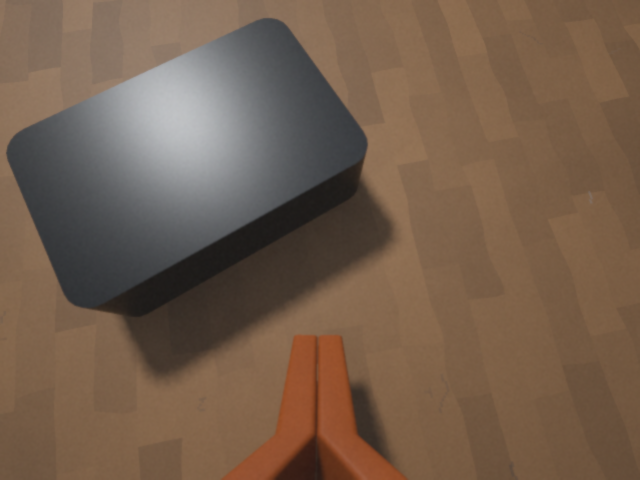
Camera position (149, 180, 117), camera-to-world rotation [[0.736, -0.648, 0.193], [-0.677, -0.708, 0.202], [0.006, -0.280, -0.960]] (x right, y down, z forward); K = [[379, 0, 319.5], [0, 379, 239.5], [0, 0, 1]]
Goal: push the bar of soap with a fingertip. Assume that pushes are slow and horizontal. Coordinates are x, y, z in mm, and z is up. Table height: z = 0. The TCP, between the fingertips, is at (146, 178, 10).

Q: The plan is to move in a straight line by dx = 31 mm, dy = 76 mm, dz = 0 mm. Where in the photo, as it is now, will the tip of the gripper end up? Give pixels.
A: (228, 115)

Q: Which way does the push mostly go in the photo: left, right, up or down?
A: up

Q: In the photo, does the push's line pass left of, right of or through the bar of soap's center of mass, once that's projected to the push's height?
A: Right of it

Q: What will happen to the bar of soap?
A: It slides, and turns counterclockwise by about 40° (seen from above).

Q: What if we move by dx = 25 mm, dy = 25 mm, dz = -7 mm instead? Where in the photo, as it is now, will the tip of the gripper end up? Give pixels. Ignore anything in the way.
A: (323, 244)

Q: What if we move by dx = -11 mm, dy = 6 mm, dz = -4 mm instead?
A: (275, 374)

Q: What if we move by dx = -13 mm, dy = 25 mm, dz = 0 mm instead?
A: (222, 325)
